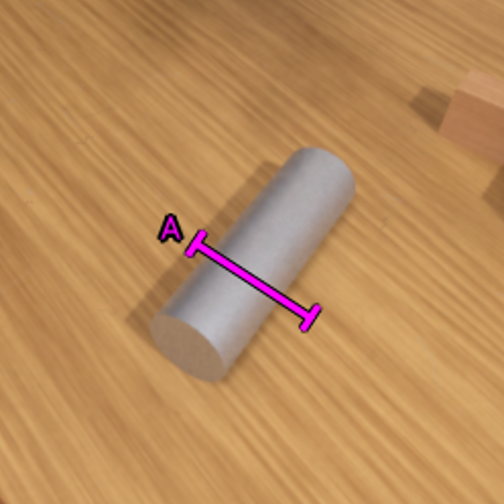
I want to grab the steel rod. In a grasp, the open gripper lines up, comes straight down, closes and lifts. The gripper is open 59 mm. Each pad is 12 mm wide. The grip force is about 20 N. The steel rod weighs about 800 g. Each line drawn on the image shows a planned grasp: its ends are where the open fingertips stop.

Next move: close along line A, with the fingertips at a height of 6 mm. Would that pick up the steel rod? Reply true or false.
true
